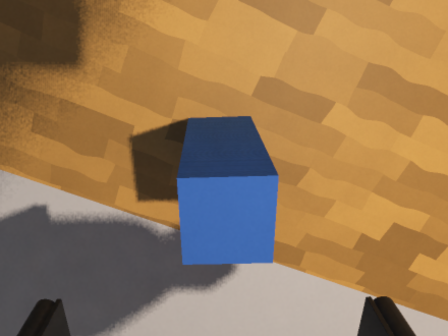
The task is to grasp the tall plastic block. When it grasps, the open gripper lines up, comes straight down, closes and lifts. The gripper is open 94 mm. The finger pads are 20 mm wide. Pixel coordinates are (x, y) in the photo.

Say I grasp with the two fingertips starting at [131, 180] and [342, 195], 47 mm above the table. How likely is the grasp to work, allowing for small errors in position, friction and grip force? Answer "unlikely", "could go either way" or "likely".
likely
